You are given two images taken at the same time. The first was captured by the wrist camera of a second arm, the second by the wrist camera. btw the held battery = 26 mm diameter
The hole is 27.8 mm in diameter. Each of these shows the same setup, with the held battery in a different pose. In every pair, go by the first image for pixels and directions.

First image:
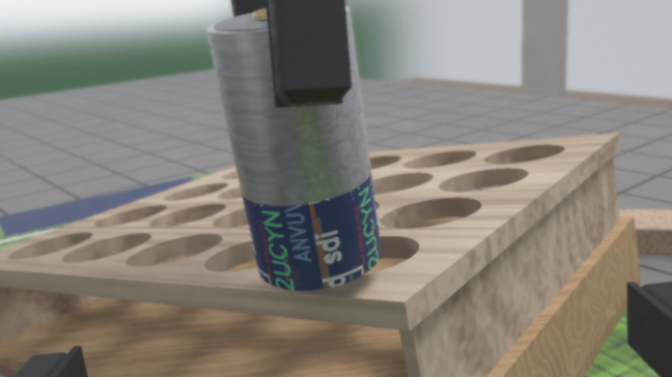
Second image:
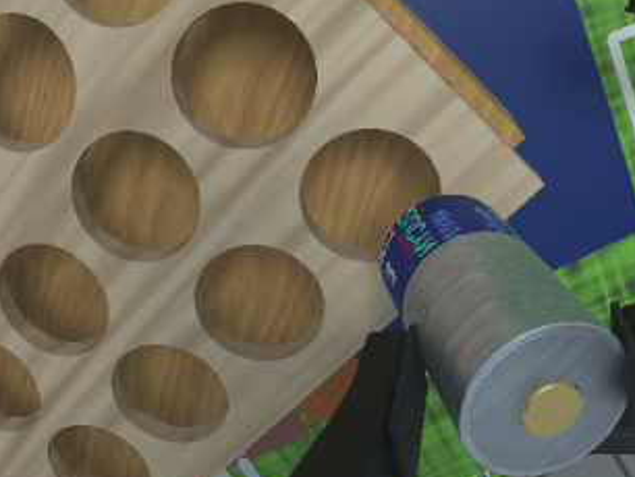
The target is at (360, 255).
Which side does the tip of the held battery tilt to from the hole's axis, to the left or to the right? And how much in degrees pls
Left, 2 deg

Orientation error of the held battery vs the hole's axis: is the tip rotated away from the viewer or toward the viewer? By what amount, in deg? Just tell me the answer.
Away, 11 deg

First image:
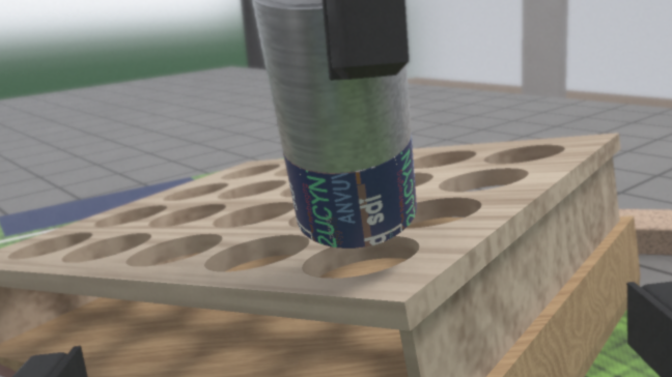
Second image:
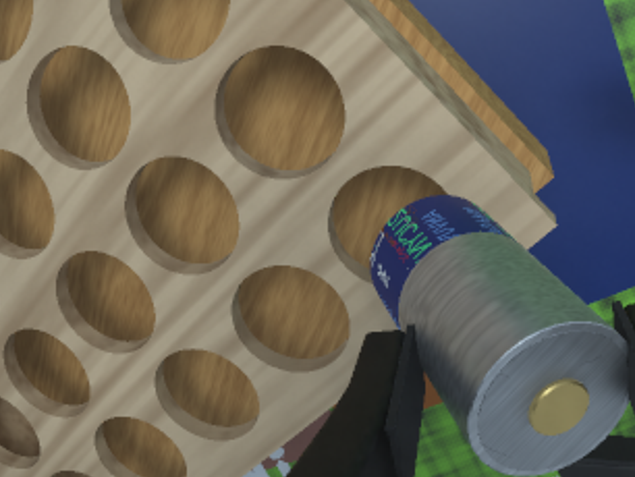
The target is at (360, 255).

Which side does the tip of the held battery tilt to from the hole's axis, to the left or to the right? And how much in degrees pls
Left, 3 deg

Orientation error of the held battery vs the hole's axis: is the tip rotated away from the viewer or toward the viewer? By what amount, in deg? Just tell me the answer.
Away, 22 deg

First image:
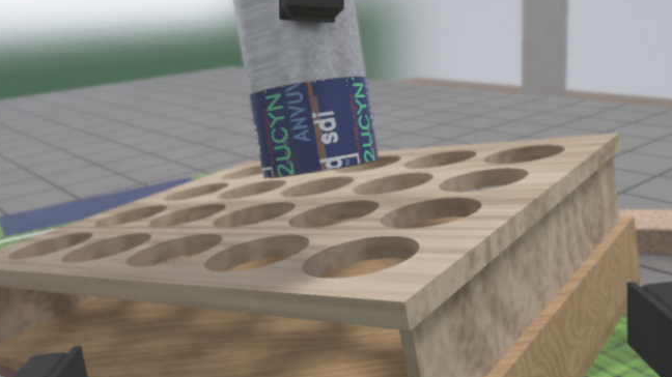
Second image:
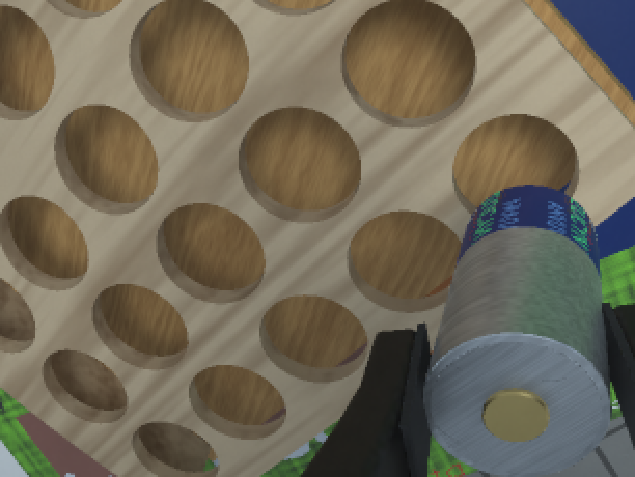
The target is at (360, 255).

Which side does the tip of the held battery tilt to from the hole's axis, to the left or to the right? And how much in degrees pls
Left, 2 deg

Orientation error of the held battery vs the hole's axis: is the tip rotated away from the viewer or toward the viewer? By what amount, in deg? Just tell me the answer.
Toward, 8 deg

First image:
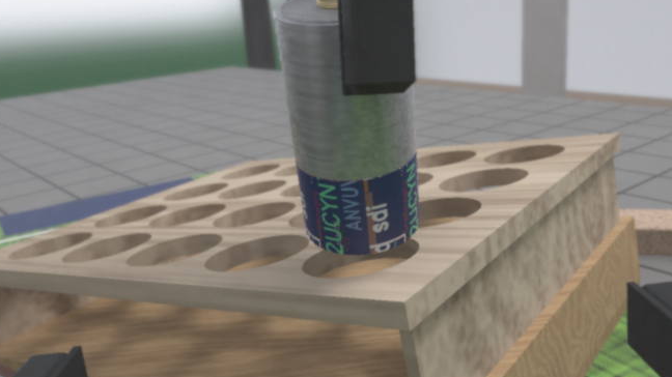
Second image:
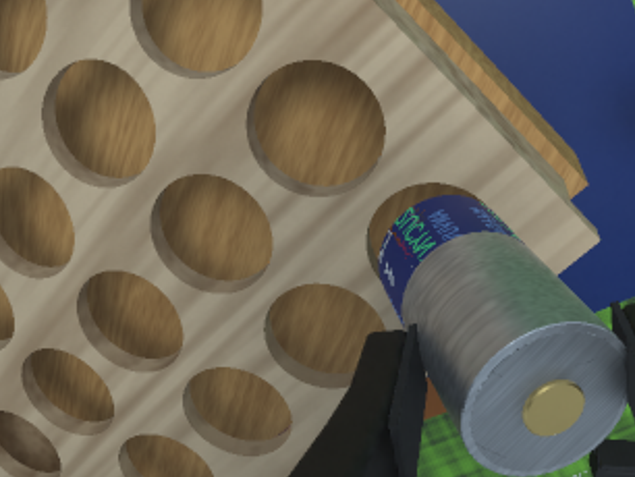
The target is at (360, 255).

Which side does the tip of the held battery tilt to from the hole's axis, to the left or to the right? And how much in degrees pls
Left, 5 deg

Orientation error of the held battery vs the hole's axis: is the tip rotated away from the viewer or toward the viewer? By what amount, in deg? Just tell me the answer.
Away, 18 deg

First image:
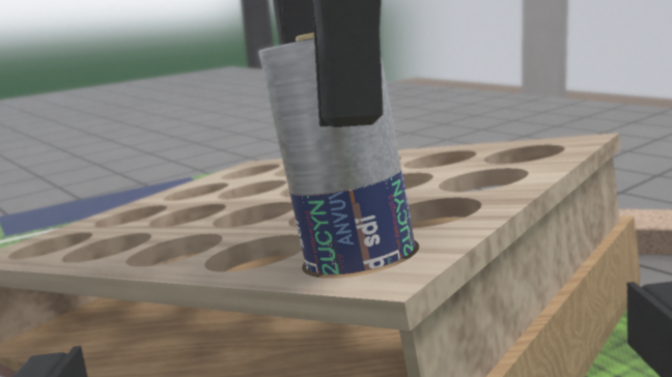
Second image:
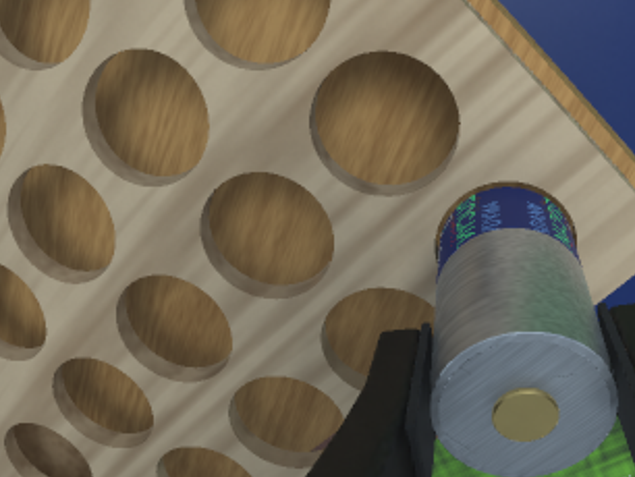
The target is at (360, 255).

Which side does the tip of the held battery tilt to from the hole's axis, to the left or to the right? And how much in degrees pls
0 deg

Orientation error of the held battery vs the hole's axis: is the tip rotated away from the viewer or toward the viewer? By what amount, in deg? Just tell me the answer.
0 deg
